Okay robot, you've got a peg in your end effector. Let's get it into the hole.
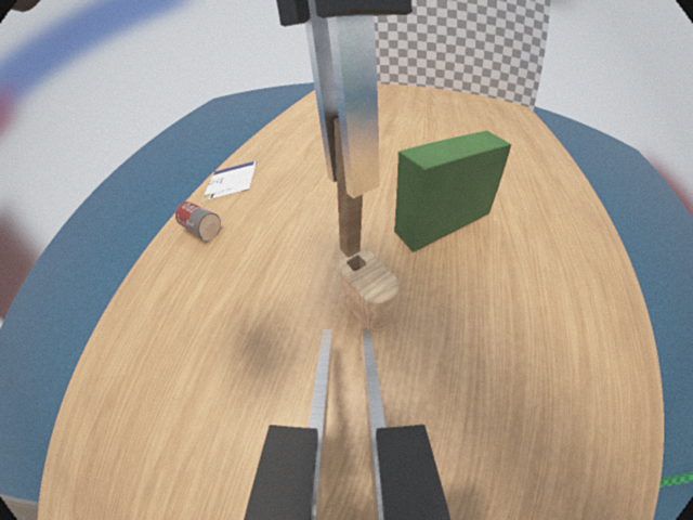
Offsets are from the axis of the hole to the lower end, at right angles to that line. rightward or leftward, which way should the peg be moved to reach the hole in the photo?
rightward

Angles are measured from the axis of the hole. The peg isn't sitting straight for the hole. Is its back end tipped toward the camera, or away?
Toward

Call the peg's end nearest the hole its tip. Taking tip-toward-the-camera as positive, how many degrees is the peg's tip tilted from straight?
-3.1 degrees

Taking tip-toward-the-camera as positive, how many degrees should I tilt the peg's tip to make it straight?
3.1 degrees

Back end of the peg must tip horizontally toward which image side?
Left
